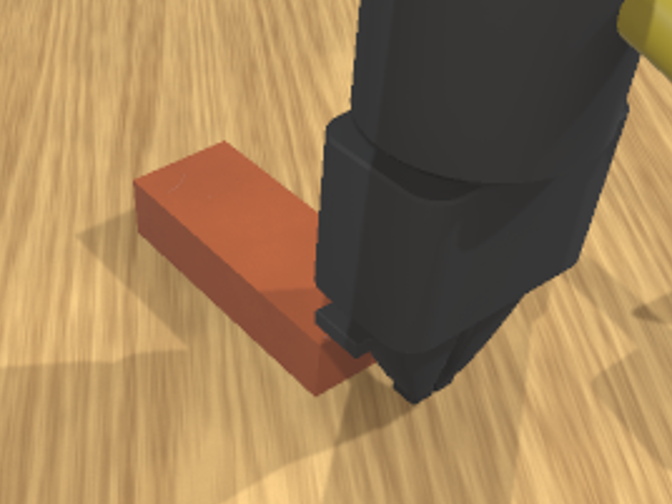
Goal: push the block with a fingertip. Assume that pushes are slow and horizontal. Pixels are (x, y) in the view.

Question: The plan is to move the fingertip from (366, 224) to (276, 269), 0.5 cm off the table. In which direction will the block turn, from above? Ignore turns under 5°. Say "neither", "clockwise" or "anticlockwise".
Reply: neither
